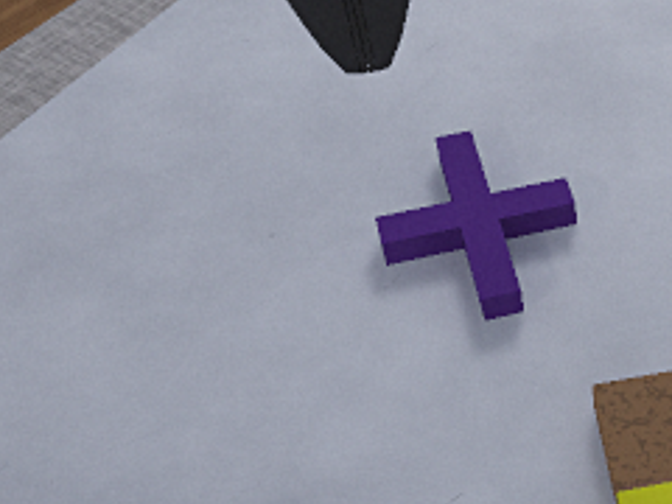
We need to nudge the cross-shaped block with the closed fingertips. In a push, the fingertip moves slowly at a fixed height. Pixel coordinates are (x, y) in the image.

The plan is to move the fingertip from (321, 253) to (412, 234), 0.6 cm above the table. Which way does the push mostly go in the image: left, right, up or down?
right

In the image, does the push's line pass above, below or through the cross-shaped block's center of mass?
Through it

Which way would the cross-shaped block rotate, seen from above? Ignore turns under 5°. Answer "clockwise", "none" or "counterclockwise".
none
